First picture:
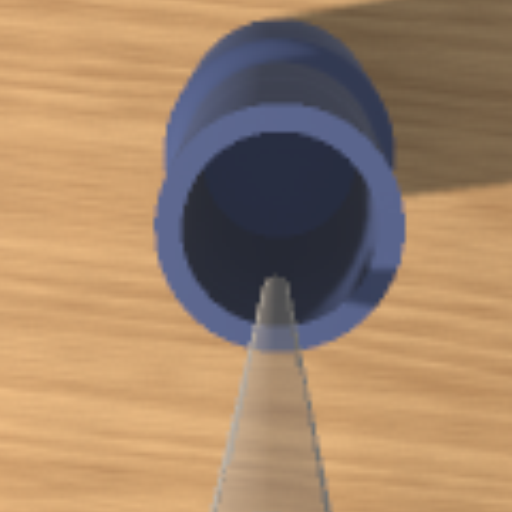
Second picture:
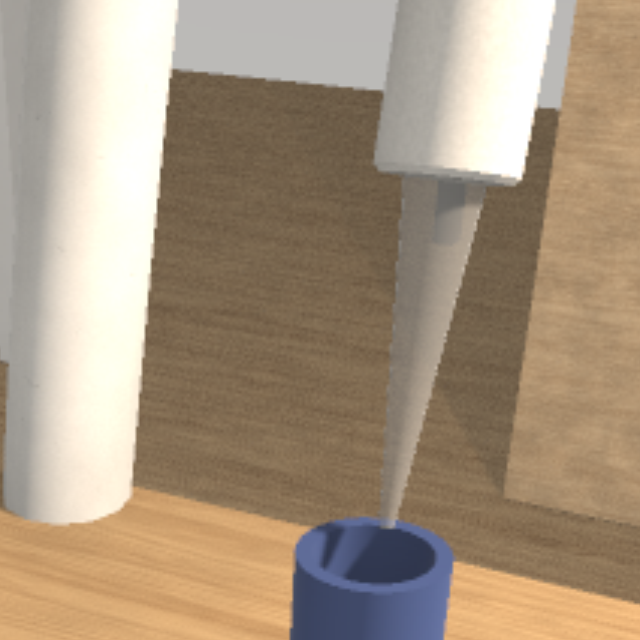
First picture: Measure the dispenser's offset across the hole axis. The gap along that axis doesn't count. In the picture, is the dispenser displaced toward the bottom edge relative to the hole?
Yes

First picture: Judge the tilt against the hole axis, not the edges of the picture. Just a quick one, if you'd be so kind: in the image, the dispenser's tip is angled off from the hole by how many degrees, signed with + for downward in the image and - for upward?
-17°
